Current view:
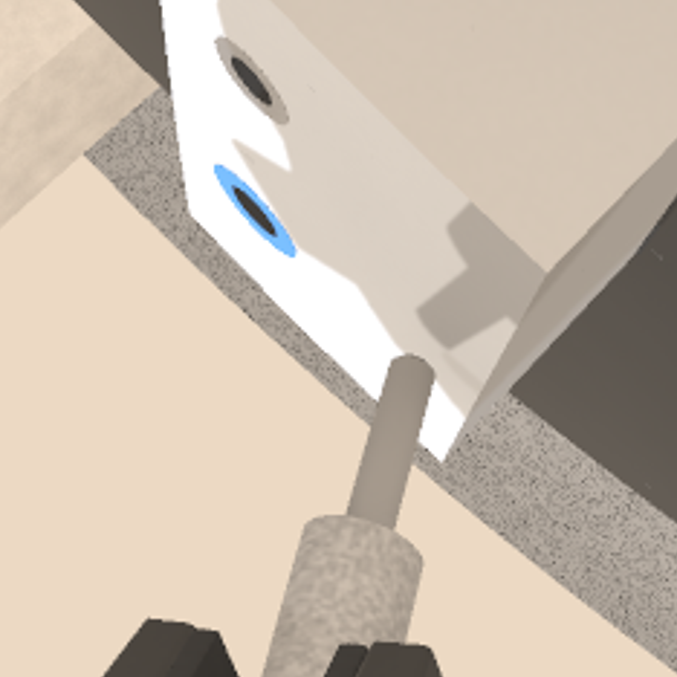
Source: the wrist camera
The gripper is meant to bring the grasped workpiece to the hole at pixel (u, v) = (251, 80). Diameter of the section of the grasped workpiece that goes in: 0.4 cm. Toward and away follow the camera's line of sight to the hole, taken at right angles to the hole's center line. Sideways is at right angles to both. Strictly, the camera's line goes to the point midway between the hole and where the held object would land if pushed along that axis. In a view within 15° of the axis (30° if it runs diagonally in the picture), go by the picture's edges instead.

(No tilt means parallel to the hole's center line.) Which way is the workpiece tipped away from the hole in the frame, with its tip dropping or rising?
rising
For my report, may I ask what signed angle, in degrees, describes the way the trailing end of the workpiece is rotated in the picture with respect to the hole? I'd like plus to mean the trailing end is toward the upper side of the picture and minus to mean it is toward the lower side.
-20°
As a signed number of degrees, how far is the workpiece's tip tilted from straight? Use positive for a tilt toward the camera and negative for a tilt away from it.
-26°
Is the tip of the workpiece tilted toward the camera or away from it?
away
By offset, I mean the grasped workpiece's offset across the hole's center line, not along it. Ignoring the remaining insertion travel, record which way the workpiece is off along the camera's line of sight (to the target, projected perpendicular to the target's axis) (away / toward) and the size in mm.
Away, 14 mm
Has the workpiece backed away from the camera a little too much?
Yes
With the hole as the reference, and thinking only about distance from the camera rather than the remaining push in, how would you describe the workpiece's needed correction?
Closer to the camera
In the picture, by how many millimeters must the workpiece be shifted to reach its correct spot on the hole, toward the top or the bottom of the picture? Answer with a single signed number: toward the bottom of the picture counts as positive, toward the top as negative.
-25 mm
